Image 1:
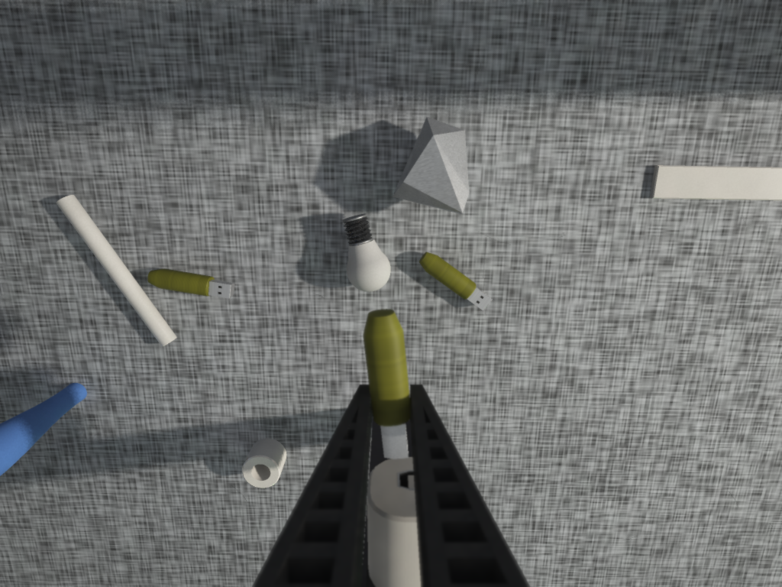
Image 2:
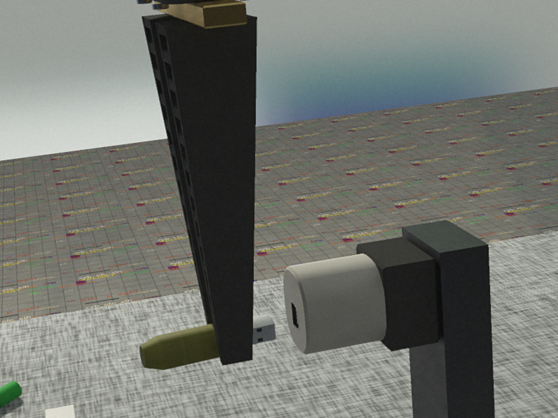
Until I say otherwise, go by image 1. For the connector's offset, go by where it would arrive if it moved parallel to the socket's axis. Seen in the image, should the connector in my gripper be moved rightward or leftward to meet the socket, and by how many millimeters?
Rightward, 5.0 mm
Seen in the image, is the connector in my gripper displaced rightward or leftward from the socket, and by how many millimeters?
Leftward, 5.0 mm
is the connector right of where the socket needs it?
no
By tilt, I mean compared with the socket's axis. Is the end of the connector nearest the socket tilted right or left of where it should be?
right
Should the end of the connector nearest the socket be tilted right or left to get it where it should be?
left
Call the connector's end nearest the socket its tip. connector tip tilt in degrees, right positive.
6
